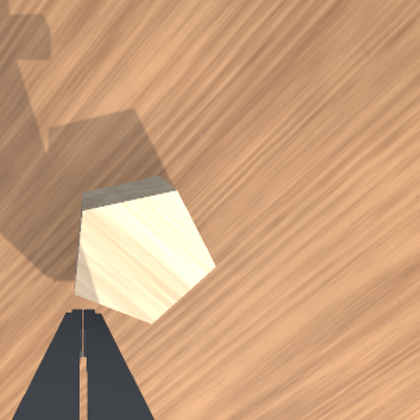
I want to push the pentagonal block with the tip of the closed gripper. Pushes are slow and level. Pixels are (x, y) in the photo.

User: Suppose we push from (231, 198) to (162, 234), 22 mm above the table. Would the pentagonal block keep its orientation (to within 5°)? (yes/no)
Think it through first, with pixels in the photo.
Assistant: In the photo, it goes mostly left.
The center of mass is at (134, 245). Projected to the push's height, it's at (136, 249).
The push's line passes through the center of mass.
Pushing left, through the center of mass, slides it with almost no turn.
Answer: yes
